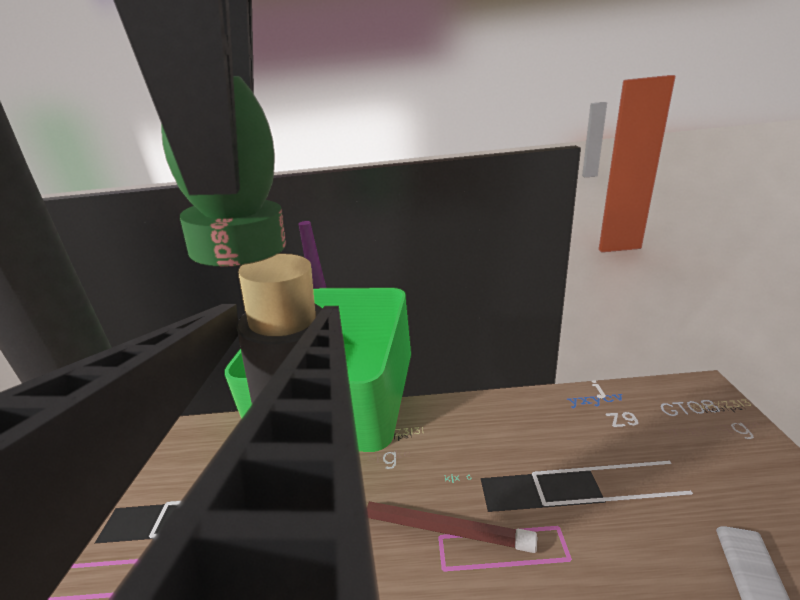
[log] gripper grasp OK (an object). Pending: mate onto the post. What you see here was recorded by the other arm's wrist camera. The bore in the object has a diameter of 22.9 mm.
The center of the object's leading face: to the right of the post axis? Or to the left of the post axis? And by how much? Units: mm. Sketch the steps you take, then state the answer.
Leading end at [238, 248], post at [275, 267]
Gap along the axis ≈ 8.9 mm
Pushed straight on, it lands at [243, 277]
Its miss has a component of 32.7 px to the left
Scale that way ≈ 3.54 px/mm
Offset = 32.7 / 3.54 = 9.2 mm
Answer: left, 9.2 mm

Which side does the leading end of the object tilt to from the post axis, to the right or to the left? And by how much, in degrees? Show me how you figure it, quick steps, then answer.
Leading end at [238, 248]
10 mm back along its center line: [232, 213]
If it were straight, that would be at [232, 213]
The difference has a component of 0.0 px to the left
At about 3.97 px/mm, that's 0.0 / 3.97 = 0.0 mm
Its back end leans asin(0.0 / 10) = 0° that way
Answer: 0°

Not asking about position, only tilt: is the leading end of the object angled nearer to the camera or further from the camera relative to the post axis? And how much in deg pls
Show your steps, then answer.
Leading end at [238, 248]
10 mm back along its center line: [232, 213]
If it were straight, that would be at [232, 213]
The difference has a component of 0.0 px further from the camera
At about 1.06 px/mm, that's 0.0 / 1.06 = 0.0 mm
Its back end leans asin(0.0 / 10) = 0° that way
Answer: 0°

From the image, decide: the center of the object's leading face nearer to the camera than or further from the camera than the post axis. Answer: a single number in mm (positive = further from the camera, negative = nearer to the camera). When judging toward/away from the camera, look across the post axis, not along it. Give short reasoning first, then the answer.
Leading end at [238, 248], post at [275, 267]
Gap along the axis ≈ 8.9 mm
Pushed straight on, it lands at [243, 277]
Its miss has a component of 6.0 px nearer to the camera
Scale that way ≈ 1.36 px/mm
Offset = 6.0 / 1.36 = 4.4 mm
Answer: -4.4

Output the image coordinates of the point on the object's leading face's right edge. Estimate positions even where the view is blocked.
[285, 243]

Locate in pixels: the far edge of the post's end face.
[272, 254]

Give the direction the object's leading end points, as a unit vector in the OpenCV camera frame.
[-0.01, 0.88, 0.47]

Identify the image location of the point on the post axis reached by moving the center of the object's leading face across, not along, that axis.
[271, 239]
